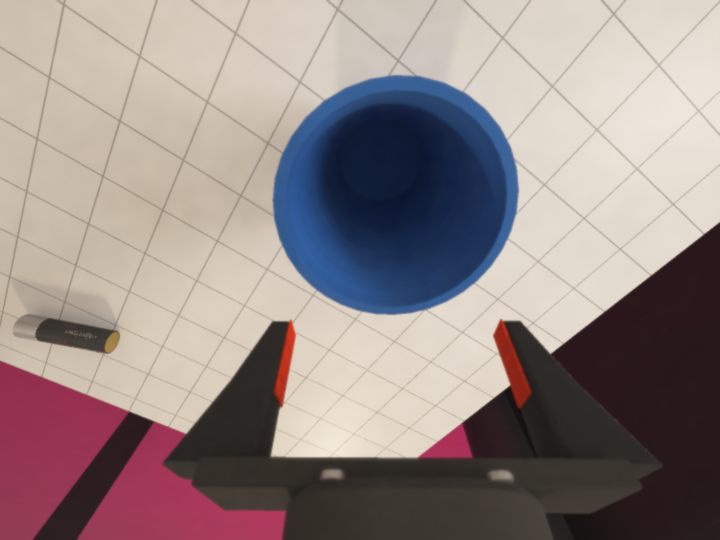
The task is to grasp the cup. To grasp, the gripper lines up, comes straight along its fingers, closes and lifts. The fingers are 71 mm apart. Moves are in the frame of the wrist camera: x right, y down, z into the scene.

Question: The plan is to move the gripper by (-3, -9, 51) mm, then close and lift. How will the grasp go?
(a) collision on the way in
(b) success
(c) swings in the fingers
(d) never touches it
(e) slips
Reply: d

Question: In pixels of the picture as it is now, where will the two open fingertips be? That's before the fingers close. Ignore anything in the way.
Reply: (309, 291) and (448, 291)

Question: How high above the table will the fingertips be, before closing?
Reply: 64 mm

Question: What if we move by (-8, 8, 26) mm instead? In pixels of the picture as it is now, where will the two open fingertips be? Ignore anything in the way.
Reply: (287, 335) and (452, 335)

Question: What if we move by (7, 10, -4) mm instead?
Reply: (311, 359) and (521, 359)
